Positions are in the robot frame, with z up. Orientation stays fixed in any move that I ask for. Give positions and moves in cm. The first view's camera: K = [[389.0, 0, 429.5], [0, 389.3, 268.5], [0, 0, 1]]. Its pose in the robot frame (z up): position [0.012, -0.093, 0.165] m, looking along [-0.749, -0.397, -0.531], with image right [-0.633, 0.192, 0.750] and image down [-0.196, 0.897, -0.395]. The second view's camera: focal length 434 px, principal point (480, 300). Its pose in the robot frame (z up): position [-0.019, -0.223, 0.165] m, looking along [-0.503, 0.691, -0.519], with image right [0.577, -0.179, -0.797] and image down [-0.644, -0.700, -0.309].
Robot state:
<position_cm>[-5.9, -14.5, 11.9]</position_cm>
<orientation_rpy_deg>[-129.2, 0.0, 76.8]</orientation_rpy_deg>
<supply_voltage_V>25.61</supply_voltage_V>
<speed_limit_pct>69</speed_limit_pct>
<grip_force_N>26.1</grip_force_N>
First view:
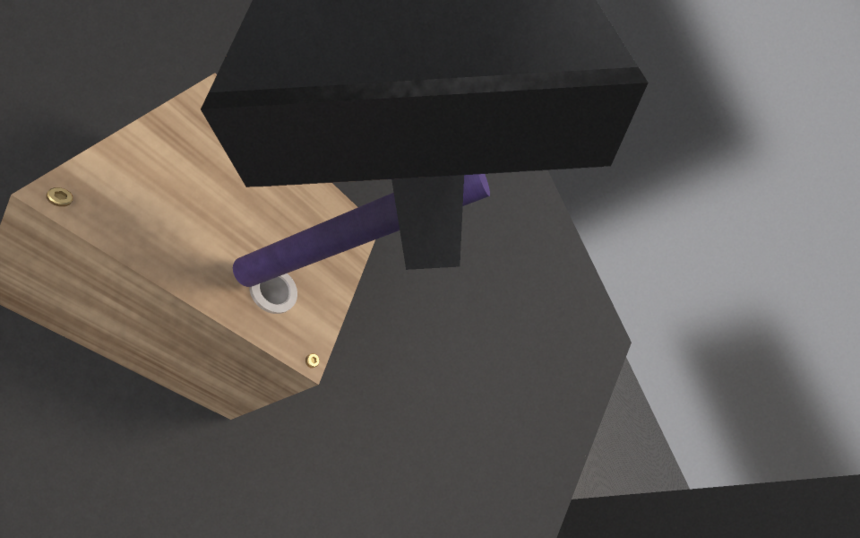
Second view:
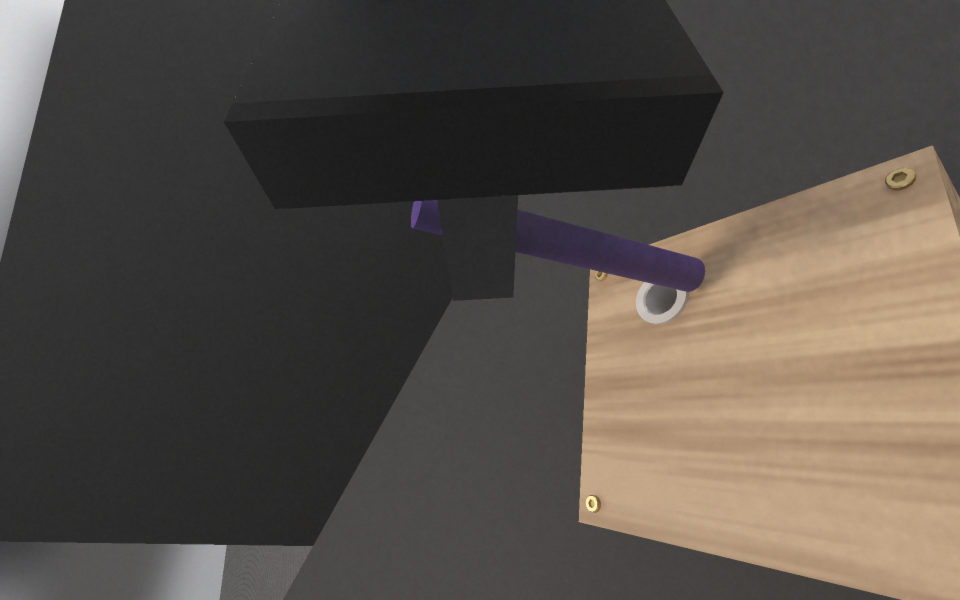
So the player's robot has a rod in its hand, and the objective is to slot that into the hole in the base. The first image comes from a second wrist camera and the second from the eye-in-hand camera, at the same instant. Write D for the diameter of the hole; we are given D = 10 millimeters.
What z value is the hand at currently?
11.9
